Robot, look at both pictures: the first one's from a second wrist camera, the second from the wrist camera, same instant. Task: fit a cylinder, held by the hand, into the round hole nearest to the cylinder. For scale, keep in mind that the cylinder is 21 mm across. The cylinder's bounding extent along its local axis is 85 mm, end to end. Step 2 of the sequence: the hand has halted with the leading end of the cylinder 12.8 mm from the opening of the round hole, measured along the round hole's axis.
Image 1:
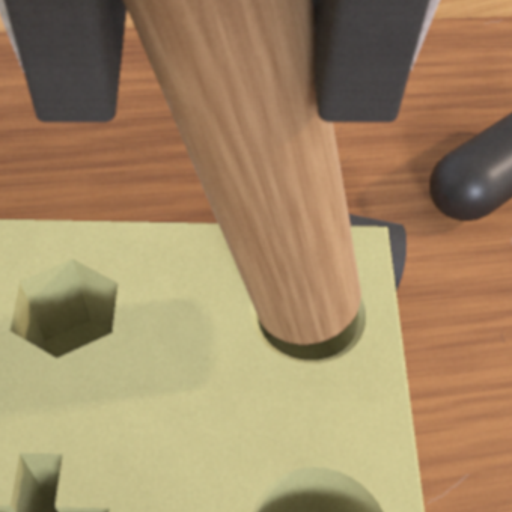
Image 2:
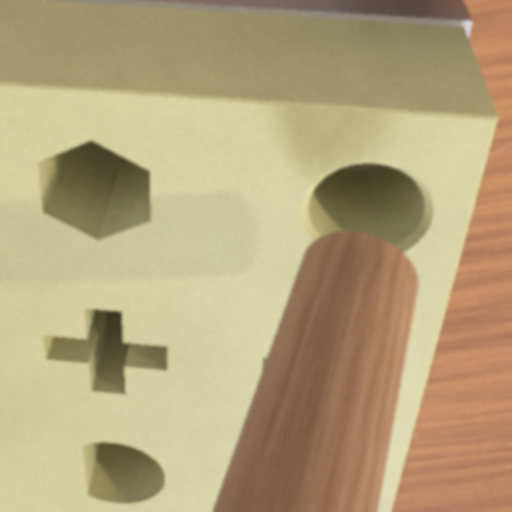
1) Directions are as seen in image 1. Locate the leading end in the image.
[306, 295]

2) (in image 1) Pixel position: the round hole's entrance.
[308, 311]

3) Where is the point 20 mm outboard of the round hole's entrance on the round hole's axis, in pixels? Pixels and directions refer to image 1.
[319, 258]

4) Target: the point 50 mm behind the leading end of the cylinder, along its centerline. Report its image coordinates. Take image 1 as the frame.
[255, 119]

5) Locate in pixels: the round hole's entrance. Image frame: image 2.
[366, 213]

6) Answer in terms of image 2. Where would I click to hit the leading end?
[359, 276]

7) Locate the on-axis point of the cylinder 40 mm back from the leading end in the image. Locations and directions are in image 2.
[305, 473]

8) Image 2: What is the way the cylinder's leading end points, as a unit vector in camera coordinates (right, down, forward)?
[0.33, -0.54, 0.77]

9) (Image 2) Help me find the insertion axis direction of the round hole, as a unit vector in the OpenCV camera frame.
[0.09, -0.55, 0.83]

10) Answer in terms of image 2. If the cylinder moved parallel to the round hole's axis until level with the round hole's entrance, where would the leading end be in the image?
[354, 228]

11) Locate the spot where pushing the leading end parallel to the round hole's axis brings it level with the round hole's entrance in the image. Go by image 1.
[300, 327]

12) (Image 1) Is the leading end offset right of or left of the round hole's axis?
left

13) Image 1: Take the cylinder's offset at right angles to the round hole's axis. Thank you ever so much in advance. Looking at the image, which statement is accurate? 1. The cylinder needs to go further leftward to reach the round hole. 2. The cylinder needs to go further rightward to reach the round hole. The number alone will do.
2

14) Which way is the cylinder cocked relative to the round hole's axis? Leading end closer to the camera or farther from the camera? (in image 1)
farther

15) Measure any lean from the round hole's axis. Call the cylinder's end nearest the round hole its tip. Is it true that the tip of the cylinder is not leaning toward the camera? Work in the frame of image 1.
Yes

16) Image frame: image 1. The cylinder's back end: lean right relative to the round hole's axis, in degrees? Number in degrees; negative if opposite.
-14

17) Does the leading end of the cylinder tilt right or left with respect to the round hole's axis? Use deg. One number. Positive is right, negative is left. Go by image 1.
+14

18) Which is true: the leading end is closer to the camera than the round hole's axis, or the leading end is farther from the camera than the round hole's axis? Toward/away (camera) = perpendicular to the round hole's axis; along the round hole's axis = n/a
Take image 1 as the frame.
closer

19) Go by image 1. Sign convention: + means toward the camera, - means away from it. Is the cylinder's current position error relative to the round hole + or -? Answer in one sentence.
The error is +.

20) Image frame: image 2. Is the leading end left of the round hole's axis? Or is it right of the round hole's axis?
left

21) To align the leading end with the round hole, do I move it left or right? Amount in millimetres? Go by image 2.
right, 2.5 mm
